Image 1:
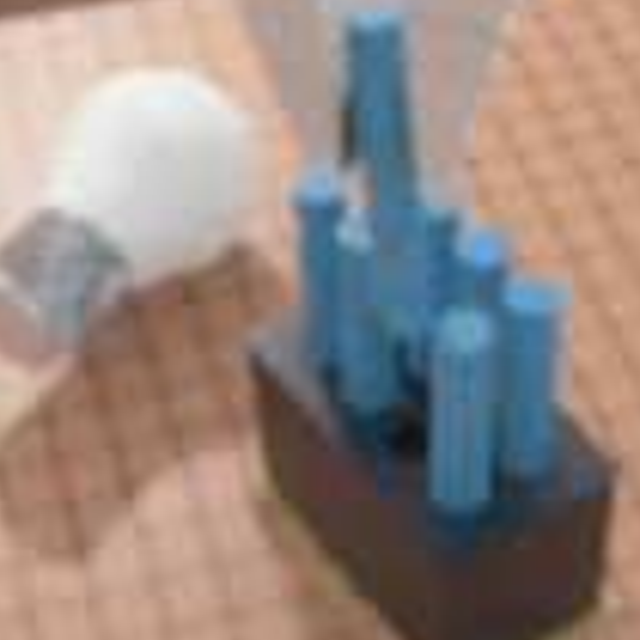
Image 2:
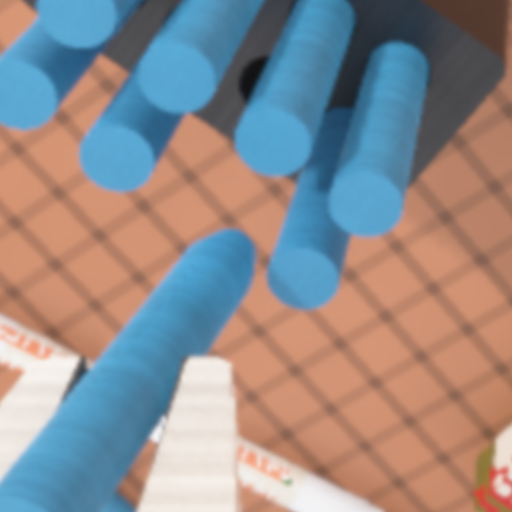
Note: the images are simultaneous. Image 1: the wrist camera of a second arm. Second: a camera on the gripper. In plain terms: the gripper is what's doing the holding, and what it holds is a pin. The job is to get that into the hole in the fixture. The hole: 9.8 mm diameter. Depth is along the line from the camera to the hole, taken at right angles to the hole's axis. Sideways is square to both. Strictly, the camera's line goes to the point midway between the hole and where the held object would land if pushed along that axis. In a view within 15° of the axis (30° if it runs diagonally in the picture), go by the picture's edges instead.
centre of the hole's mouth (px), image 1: [415, 437]
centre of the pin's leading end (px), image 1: [408, 326]
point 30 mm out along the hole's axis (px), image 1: [413, 318]
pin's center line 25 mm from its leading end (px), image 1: [393, 196]
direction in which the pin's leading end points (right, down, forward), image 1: [0.06, 0.72, 0.69]
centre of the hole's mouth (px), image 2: [271, 86]
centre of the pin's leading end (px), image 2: [232, 250]
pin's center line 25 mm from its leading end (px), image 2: [157, 353]
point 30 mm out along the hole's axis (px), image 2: [227, 183]
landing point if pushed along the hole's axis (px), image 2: [282, 126]
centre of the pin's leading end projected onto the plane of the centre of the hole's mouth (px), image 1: [410, 467]

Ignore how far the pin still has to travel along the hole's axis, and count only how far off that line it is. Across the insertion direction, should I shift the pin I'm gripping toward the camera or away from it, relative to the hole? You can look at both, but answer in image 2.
I should shift it toward the camera.

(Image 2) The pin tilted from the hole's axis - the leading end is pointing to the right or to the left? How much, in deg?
8° right

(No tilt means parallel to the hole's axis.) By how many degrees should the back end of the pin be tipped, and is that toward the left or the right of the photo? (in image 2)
8°, toward the right.

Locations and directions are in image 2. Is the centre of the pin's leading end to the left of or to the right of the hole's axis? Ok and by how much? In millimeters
4.1 mm right

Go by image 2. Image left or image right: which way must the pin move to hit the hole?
Image left

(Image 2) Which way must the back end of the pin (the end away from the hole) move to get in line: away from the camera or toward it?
Away from the camera

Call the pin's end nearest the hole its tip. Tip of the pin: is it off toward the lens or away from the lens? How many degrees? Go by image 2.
Away from the lens, 3°

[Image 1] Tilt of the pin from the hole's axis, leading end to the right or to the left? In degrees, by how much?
4° right

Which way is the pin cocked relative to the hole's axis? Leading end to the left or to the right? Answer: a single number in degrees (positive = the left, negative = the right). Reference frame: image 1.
-4
